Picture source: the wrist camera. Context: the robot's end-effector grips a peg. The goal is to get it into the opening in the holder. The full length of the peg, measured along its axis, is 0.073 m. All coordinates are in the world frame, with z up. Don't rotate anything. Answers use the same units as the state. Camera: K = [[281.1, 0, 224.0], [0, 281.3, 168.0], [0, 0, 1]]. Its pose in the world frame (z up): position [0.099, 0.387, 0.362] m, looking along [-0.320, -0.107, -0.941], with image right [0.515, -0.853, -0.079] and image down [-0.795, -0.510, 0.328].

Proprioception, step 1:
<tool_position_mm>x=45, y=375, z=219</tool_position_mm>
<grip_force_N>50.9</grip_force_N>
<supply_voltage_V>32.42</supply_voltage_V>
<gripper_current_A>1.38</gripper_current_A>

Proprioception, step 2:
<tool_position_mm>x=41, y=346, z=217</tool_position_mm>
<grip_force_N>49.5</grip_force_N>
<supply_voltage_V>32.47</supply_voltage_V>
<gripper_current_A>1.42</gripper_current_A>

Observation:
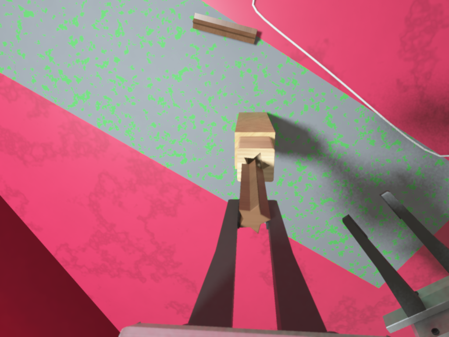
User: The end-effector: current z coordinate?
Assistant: 217 mm
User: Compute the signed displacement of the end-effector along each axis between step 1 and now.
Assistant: x=-4, y=-29, z=-2
